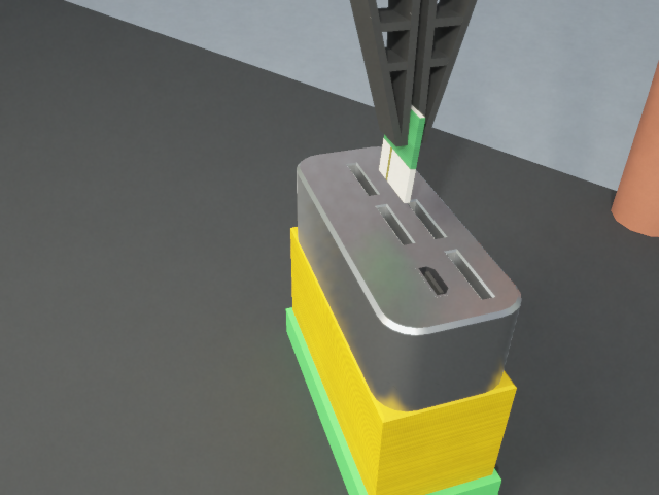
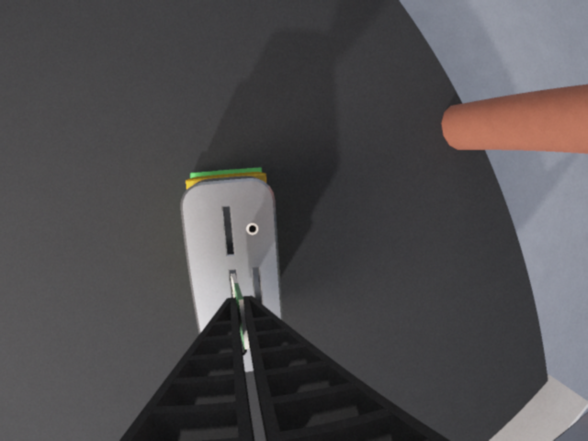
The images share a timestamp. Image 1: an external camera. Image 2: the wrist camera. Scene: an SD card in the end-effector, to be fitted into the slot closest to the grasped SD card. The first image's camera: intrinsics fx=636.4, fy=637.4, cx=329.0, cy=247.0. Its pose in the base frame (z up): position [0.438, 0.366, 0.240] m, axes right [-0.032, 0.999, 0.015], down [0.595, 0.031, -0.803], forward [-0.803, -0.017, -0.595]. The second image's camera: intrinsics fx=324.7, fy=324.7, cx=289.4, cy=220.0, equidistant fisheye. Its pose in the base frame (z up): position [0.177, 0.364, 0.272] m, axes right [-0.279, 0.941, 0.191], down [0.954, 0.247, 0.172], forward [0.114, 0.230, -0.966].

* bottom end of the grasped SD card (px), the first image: [393, 186]
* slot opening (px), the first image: [394, 223]
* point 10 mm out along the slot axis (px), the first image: [396, 200]
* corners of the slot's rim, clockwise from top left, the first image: [377, 206], [386, 204], [413, 242], [403, 244]
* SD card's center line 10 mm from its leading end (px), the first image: [397, 161]
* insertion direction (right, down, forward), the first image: [-0.01, 0.80, 0.60]
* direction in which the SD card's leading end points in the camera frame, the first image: [-0.09, 0.81, 0.58]
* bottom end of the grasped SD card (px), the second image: [235, 295]
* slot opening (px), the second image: [235, 292]
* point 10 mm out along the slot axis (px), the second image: [235, 299]
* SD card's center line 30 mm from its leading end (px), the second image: [243, 323]
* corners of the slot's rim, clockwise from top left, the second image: [229, 270], [235, 270], [240, 312], [234, 313]
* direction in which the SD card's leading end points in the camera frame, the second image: [-0.27, -0.17, 0.95]
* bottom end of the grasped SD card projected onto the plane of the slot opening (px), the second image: [234, 285]
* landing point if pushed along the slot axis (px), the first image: [390, 217]

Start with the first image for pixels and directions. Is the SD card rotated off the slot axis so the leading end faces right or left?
left

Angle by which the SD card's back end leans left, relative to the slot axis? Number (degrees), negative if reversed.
-4

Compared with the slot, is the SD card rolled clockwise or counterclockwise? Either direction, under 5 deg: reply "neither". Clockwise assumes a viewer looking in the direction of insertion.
neither

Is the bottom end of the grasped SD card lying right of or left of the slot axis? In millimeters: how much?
left, 1.5 mm

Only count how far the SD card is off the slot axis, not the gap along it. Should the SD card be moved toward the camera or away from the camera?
toward the camera

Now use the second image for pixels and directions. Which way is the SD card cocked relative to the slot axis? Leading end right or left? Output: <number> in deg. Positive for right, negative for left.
-4
